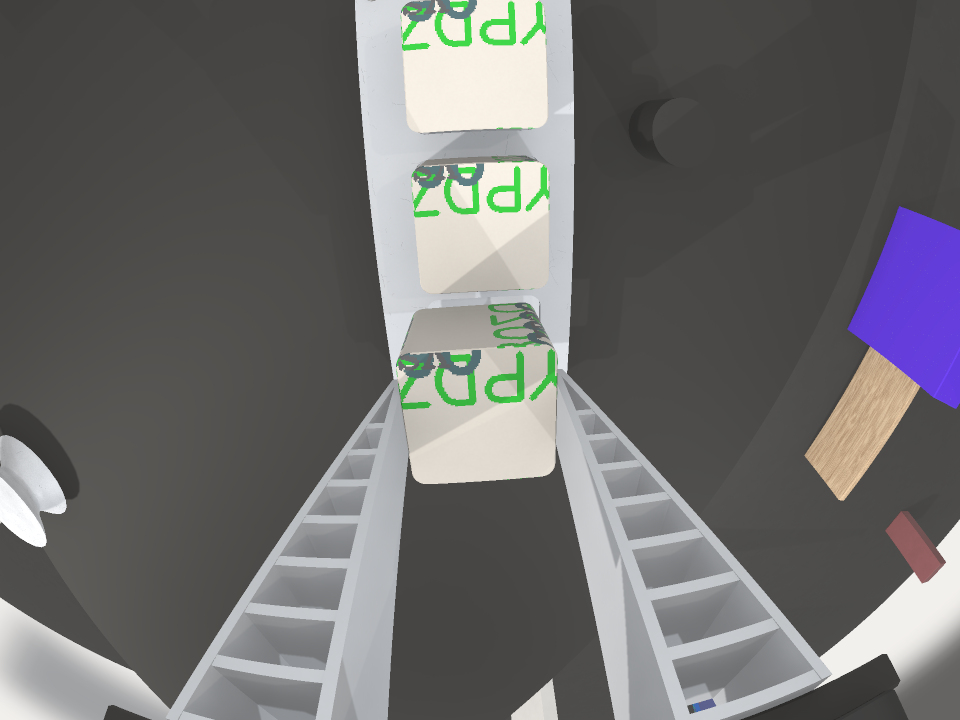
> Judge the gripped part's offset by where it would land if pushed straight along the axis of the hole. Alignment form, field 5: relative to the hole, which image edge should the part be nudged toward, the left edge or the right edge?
Right edge
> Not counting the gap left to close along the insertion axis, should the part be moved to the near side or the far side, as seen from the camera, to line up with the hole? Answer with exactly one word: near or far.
far
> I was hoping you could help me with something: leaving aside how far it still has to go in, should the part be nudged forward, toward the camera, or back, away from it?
back
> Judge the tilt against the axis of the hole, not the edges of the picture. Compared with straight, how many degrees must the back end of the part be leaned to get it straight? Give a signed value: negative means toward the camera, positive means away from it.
+6.3°
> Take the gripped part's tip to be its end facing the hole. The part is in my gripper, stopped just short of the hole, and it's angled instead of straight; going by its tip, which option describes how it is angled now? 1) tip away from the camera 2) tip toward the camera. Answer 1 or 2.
1
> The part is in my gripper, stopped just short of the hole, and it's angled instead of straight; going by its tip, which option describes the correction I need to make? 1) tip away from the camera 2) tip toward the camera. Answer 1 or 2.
2
